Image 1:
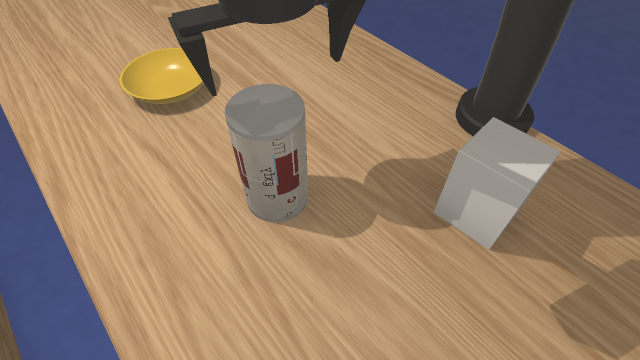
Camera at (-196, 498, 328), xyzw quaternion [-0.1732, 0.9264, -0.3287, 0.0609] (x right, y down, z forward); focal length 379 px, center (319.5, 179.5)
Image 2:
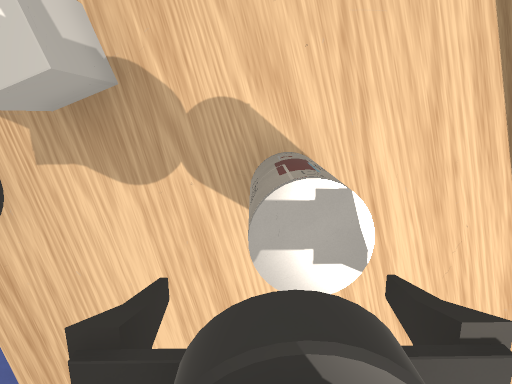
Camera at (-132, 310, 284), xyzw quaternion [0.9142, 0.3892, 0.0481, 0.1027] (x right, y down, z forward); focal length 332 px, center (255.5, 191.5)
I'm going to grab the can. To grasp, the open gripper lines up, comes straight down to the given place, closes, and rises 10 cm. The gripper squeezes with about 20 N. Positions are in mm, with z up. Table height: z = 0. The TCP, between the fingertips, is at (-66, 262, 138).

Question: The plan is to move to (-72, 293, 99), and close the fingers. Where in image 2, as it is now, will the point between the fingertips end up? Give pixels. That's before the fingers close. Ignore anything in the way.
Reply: (304, 212)

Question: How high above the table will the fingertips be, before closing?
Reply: 99 mm

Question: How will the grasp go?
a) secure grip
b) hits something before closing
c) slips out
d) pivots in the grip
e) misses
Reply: a

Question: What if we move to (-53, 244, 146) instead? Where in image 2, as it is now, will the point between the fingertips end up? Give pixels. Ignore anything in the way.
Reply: (269, 337)

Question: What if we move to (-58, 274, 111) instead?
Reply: (298, 257)

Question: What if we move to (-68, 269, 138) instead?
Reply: (285, 275)

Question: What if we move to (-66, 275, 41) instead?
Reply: (280, 212)

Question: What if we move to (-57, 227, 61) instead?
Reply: (242, 272)

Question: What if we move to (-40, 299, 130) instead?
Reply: (364, 265)

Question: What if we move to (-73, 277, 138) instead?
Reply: (290, 256)

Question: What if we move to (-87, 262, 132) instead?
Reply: (247, 252)
